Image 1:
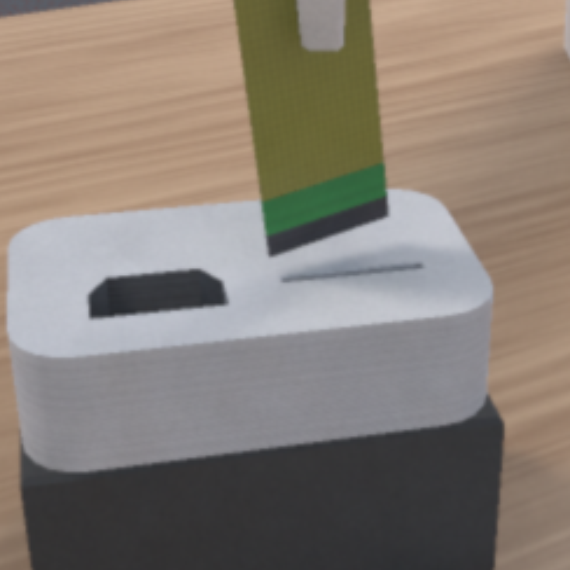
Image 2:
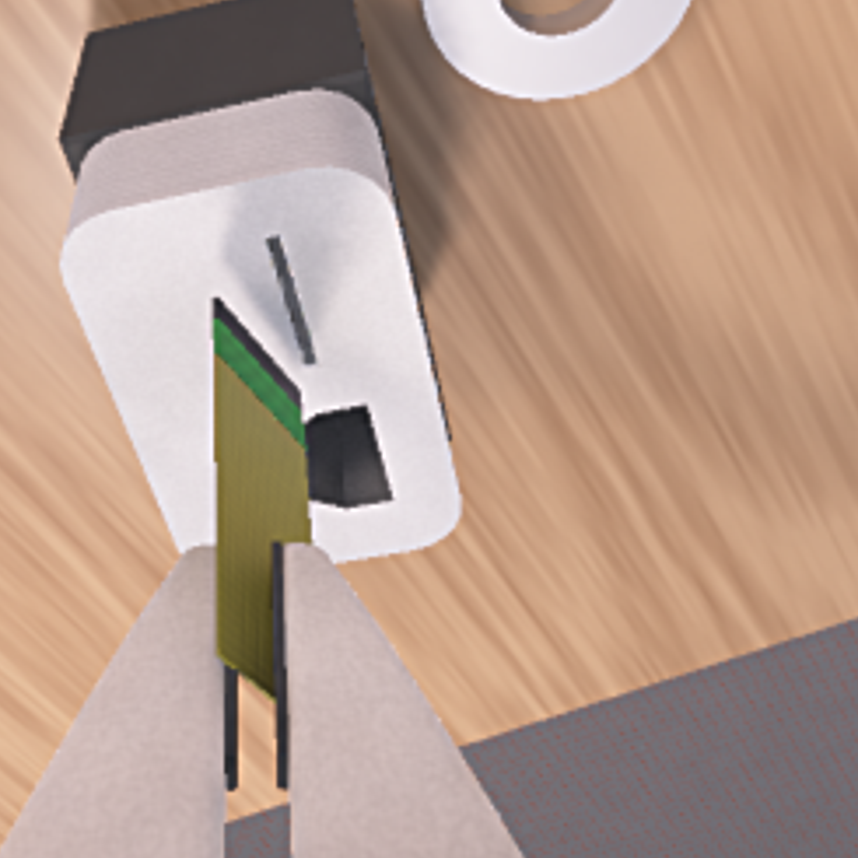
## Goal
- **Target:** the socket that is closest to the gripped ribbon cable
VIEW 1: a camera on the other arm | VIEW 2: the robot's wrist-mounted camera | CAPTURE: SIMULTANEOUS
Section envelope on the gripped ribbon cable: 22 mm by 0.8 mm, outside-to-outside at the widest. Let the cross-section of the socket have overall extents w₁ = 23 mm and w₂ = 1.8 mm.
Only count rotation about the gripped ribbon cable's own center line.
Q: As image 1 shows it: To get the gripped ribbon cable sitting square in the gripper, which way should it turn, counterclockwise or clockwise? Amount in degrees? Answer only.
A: clockwise, 30°

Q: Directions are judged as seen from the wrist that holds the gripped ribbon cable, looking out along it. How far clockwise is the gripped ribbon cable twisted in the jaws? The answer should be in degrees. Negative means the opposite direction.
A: -30

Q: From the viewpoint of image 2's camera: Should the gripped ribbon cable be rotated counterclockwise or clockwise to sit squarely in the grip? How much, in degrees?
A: clockwise, 30°

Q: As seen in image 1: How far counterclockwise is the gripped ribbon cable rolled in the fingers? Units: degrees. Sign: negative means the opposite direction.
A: 30
